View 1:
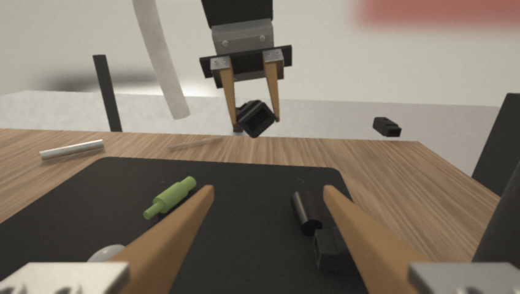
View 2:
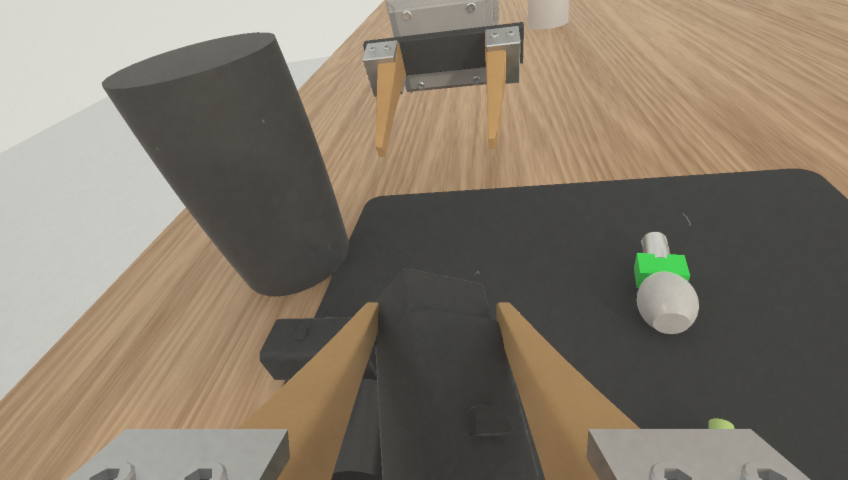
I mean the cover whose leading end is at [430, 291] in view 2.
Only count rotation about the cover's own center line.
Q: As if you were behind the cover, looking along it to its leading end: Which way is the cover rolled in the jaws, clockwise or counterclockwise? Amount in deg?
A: Clockwise, 31 deg

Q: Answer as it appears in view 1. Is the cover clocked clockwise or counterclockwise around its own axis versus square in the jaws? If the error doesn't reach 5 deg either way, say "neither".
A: Counterclockwise
